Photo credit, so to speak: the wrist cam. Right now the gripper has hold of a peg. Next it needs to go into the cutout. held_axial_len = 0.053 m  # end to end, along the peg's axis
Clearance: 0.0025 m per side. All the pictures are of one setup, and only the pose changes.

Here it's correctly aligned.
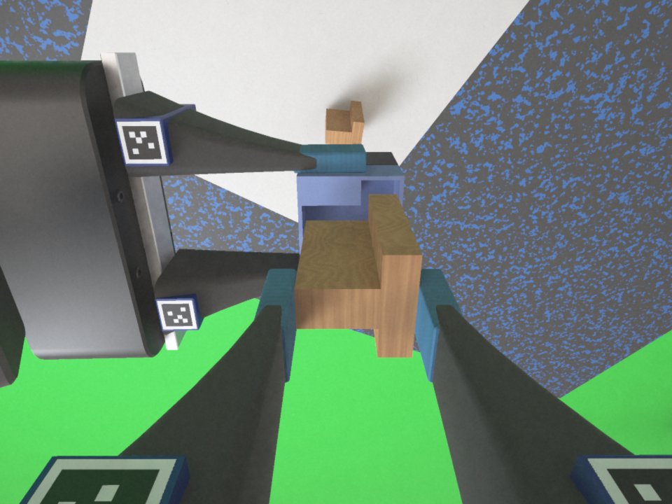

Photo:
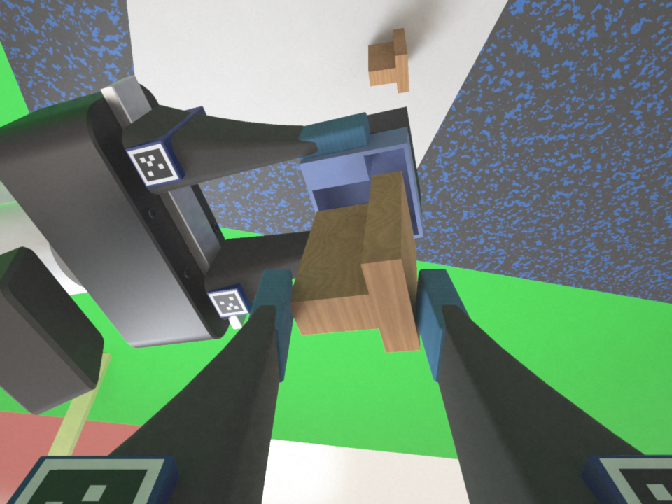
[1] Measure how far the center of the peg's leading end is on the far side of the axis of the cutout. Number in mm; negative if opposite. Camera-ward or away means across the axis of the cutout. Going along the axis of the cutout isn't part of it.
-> -0.3
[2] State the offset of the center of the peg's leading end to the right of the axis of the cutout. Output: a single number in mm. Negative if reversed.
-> +1.3
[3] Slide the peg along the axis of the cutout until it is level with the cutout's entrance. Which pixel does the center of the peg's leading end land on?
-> (366, 201)
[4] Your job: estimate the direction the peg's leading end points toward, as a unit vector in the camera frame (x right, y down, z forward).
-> [0.13, -0.59, 0.80]

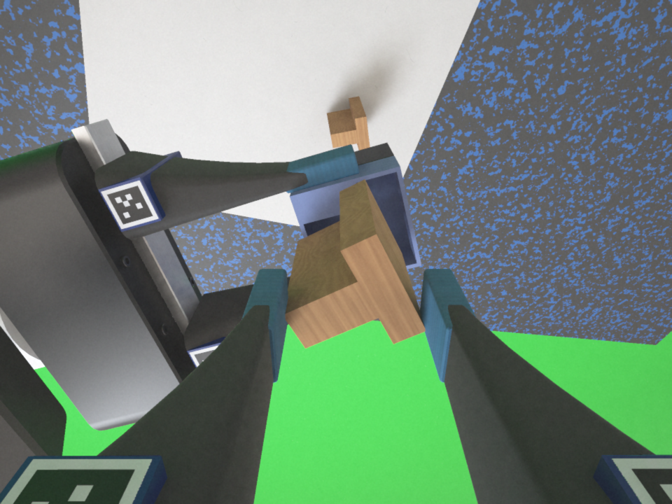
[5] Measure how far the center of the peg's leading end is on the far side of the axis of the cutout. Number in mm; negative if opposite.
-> +1.2
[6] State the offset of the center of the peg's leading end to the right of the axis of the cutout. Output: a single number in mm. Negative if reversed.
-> -5.8
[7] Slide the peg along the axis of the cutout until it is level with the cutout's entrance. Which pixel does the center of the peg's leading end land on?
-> (344, 236)
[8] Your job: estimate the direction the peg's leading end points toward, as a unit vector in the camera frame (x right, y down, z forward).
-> [0.00, -0.44, 0.90]

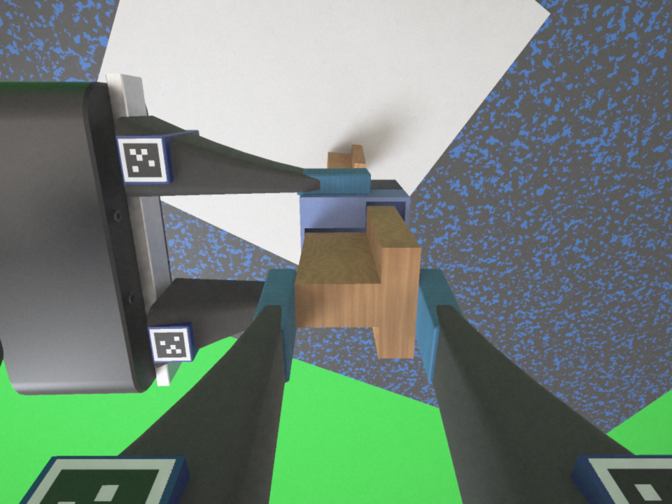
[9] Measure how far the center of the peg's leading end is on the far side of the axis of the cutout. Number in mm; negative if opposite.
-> -0.9
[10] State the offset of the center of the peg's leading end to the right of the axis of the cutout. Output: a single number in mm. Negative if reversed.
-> -2.0
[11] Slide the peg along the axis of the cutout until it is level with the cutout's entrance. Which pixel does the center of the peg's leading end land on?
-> (349, 248)
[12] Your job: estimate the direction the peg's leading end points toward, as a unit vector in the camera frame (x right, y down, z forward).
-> [-0.01, -0.32, 0.95]

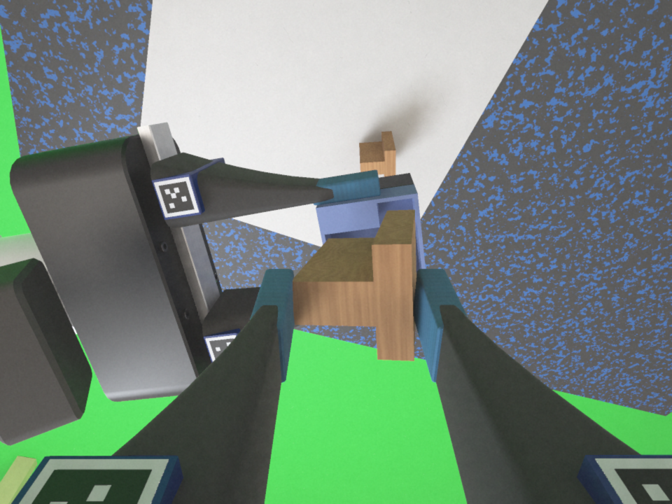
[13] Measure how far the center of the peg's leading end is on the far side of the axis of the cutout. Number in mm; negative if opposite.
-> -3.1
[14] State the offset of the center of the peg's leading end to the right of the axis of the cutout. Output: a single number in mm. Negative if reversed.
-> -0.4
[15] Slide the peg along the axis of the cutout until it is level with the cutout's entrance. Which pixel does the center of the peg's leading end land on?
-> (372, 241)
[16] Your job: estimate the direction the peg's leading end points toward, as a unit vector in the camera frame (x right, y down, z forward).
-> [0.20, -0.27, 0.94]

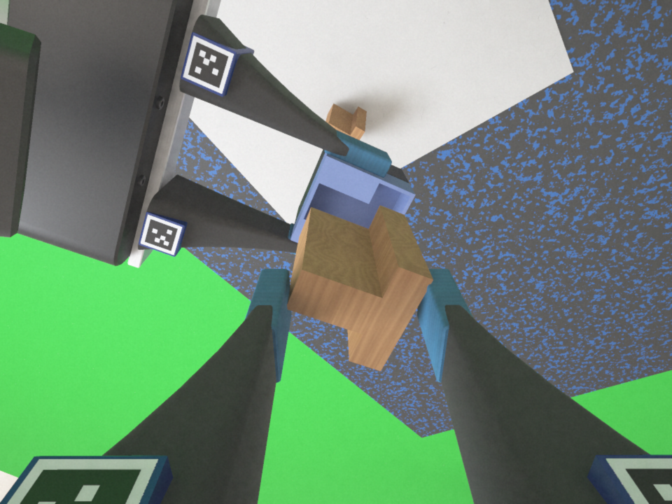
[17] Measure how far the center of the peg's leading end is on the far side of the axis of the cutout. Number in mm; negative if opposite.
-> -2.2
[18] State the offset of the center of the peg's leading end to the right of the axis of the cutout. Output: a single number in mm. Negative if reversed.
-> -2.9
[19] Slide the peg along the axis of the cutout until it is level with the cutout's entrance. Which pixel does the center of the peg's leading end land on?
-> (344, 214)
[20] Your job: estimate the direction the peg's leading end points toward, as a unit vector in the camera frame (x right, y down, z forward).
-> [0.00, -0.43, 0.90]

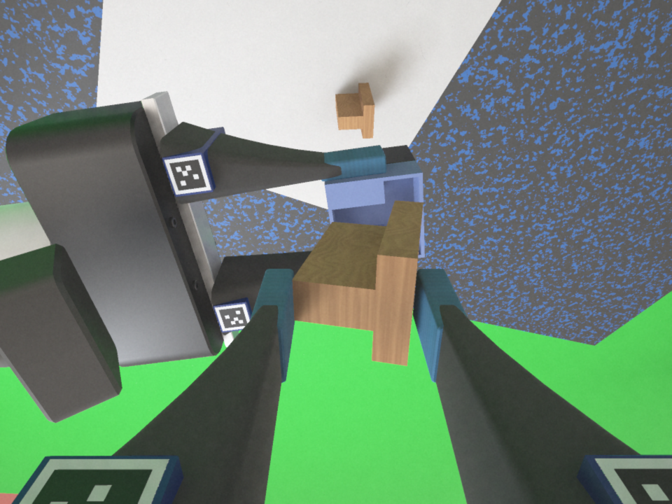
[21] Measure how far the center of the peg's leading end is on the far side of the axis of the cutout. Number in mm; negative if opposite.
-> -6.3
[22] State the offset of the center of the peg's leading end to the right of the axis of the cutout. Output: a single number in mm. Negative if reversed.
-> -2.6
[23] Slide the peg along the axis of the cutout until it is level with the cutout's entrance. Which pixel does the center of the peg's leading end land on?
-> (369, 212)
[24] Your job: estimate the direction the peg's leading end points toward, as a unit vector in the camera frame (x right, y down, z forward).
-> [0.22, -0.39, 0.89]

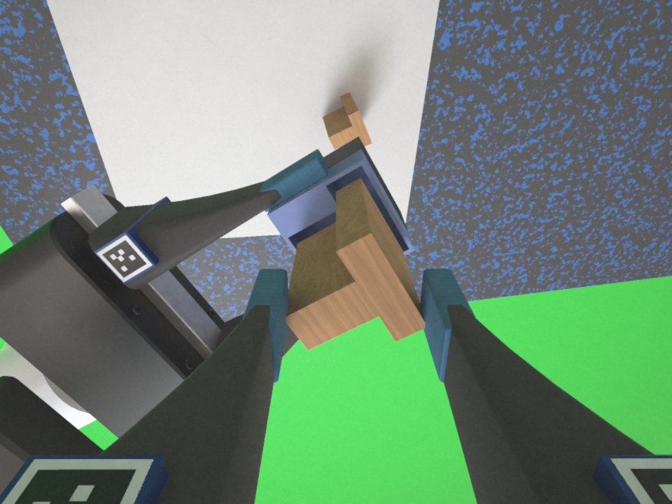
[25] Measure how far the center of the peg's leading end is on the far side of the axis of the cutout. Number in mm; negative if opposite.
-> +1.2
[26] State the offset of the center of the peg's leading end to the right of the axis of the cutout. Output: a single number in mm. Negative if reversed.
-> +0.6
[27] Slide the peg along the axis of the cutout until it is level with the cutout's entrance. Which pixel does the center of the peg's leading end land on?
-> (343, 235)
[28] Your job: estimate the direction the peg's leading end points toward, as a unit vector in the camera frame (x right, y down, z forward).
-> [0.00, -0.44, 0.90]
